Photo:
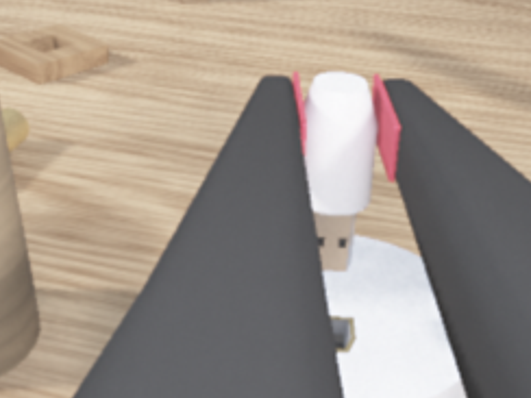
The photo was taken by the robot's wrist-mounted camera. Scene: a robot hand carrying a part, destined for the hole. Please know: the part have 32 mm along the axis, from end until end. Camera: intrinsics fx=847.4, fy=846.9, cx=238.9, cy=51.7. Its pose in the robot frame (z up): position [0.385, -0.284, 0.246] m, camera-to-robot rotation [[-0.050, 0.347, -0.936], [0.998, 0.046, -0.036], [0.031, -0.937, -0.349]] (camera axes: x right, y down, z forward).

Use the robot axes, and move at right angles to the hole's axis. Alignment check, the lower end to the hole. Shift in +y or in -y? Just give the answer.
+y
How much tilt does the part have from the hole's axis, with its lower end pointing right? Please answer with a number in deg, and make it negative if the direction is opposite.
0
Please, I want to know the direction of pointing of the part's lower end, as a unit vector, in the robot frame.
[0.00, 0.00, -1.00]
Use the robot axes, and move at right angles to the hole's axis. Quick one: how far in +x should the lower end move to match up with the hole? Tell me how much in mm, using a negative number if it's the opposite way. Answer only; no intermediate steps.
-0.4
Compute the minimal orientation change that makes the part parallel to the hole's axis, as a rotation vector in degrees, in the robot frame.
[0, 0, 0]
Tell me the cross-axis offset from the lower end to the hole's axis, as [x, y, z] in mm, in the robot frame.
[-0.4, 0.8, 0.0]
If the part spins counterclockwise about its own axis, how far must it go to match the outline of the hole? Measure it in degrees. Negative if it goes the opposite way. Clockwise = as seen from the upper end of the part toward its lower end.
-3
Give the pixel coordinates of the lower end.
(327, 259)
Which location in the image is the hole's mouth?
(325, 333)
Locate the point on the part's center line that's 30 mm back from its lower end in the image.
(340, 93)
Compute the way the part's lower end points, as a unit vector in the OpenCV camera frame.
[-0.03, 0.94, 0.35]
